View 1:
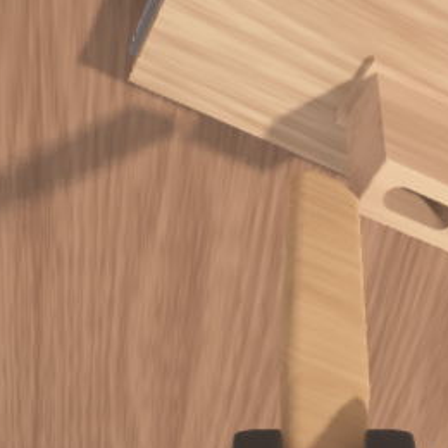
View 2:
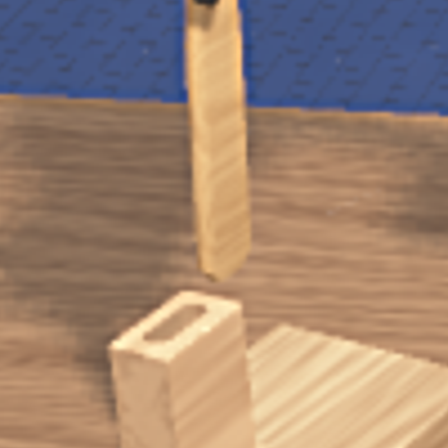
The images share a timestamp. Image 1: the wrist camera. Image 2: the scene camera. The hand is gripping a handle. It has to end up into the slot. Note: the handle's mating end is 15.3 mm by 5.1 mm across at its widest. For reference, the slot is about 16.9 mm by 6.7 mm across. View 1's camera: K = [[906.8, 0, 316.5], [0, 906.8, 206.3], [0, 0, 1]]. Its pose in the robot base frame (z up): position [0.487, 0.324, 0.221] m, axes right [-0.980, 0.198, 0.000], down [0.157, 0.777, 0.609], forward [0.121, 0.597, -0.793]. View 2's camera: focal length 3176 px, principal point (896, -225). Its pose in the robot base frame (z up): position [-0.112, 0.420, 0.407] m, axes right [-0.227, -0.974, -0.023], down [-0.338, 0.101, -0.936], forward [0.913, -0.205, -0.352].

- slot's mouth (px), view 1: (419, 208)
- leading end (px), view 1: (323, 182)
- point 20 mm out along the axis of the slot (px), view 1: (429, 272)
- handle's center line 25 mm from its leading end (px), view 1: (324, 257)
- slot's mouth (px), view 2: (175, 323)
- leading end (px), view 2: (225, 273)
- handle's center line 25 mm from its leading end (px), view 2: (219, 168)
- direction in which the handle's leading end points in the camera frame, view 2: [-0.02, 0.94, 0.35]
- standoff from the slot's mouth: 0.3 mm
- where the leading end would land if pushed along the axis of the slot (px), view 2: (225, 274)
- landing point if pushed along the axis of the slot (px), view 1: (323, 181)

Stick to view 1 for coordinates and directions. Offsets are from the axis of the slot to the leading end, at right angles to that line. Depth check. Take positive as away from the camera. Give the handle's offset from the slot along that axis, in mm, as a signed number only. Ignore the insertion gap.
-9.1

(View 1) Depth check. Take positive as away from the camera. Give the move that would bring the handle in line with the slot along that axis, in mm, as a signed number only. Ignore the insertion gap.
+9.1

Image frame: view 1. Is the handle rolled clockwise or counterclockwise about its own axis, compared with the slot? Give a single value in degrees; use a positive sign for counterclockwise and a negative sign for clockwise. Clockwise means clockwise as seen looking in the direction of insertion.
0

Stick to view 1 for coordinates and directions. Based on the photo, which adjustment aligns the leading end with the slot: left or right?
right

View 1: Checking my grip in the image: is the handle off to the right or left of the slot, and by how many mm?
Left, 19.3 mm

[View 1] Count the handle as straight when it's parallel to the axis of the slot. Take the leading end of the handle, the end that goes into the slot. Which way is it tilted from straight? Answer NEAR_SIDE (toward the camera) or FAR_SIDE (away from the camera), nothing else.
FAR_SIDE

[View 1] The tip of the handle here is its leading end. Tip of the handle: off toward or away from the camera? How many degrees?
Away, 3°

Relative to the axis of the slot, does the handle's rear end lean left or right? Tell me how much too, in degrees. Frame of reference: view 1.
0 degrees

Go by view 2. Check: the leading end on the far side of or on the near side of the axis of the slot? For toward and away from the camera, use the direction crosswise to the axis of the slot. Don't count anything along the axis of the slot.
far side

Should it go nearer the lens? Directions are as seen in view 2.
Yes
